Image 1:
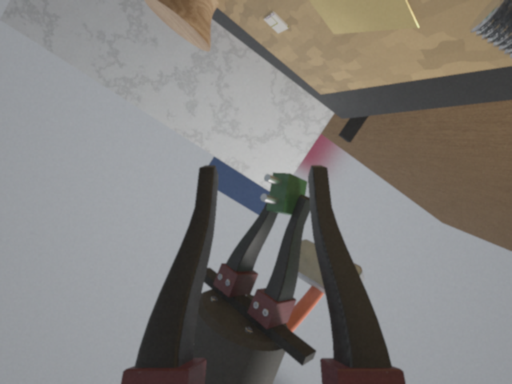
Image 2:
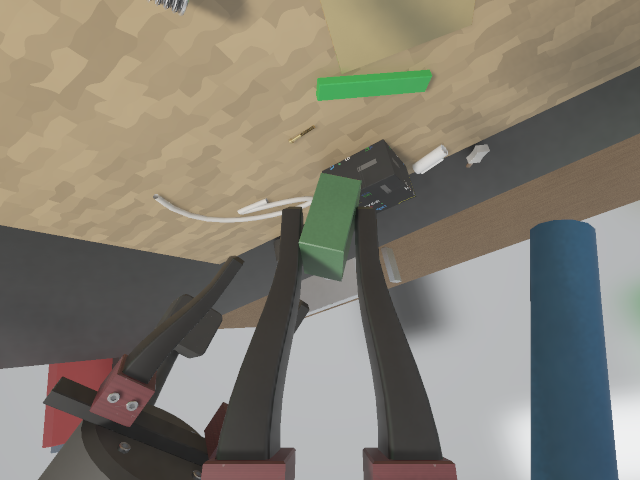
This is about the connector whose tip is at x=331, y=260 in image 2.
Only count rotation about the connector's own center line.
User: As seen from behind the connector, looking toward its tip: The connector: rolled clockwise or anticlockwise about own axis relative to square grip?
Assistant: Clockwise
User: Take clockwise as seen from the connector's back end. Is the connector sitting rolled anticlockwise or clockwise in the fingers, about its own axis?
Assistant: Clockwise
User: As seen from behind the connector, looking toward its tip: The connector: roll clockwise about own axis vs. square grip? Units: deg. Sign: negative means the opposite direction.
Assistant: +14
